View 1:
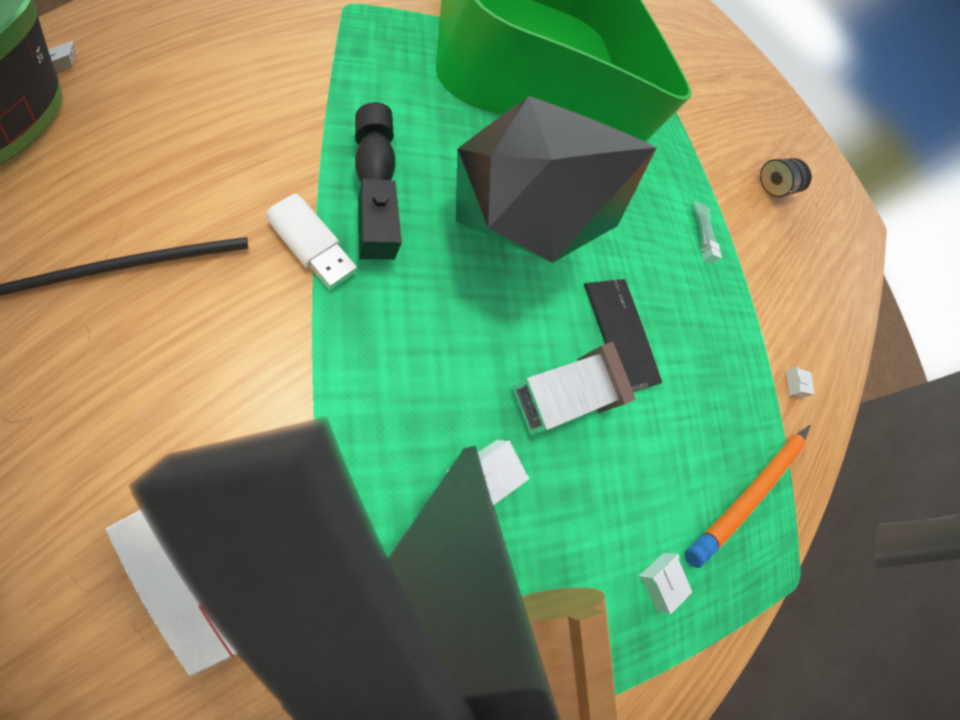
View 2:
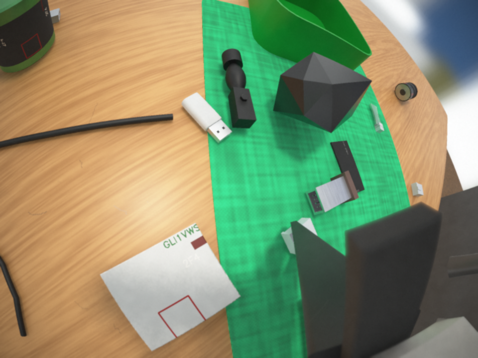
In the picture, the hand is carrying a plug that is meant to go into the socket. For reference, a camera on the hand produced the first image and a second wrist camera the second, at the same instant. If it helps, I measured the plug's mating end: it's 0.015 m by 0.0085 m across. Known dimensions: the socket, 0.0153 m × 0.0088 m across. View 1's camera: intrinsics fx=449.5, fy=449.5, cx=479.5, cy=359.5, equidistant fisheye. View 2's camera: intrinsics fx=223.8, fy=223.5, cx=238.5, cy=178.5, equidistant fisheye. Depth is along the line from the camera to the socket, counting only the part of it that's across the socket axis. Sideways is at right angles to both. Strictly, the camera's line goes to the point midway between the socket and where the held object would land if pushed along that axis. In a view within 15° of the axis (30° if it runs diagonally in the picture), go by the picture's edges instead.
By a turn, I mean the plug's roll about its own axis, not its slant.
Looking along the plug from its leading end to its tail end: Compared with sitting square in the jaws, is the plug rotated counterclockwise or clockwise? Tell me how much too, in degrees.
13° clockwise

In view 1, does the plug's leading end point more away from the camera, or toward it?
Away

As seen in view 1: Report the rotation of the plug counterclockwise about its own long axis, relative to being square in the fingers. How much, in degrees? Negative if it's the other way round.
13

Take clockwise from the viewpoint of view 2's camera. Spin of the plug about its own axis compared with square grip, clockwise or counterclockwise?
Counterclockwise

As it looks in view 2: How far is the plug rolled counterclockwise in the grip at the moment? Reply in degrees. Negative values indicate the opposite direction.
13
